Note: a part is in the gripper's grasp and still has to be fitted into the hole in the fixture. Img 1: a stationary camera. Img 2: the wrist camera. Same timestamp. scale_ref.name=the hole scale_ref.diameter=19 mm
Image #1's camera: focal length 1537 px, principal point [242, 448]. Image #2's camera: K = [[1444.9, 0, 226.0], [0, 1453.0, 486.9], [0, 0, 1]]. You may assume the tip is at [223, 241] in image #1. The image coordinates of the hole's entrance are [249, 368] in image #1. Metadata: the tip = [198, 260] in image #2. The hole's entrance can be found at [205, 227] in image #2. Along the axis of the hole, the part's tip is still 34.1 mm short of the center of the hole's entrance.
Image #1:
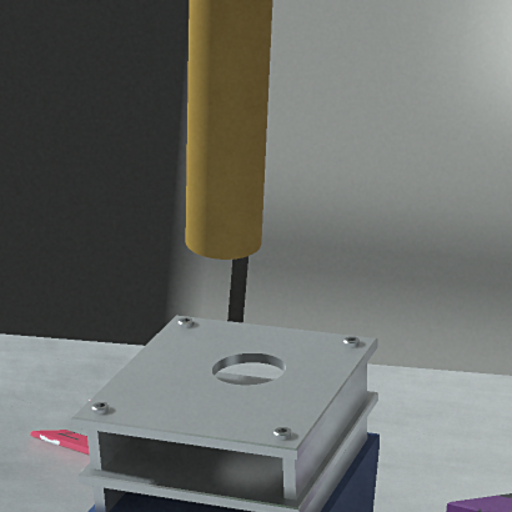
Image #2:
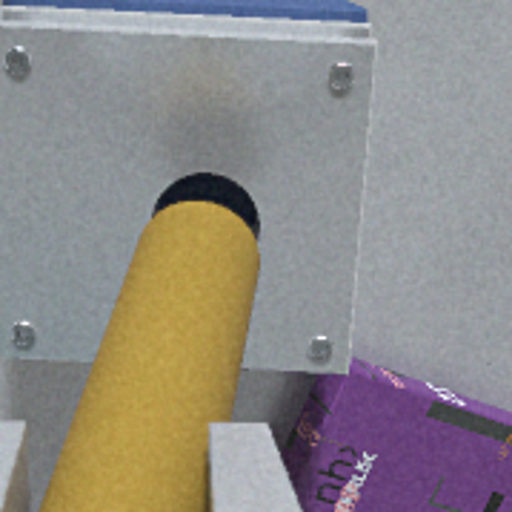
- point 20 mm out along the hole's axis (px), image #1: [245, 296]
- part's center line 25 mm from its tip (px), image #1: [226, 147]
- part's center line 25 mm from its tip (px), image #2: [177, 336]
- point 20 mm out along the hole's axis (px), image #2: [200, 263]
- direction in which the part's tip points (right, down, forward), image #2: [0.10, -0.54, 0.83]
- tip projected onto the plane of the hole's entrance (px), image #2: [206, 198]
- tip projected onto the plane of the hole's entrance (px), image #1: [230, 366]

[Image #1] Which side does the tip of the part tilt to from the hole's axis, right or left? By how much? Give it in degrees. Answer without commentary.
4° left

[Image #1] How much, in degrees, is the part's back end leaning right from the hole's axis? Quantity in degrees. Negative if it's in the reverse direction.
+4

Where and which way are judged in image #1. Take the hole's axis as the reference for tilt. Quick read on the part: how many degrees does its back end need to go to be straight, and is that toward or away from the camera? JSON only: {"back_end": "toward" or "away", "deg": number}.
{"back_end": "away", "deg": 6}

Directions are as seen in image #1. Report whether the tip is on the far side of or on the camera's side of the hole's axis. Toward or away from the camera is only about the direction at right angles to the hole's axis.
far side

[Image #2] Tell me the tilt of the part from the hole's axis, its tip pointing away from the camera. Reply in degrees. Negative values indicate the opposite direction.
-7

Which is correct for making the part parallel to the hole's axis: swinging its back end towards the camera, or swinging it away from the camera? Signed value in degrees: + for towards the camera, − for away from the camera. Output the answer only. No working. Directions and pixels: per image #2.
+7
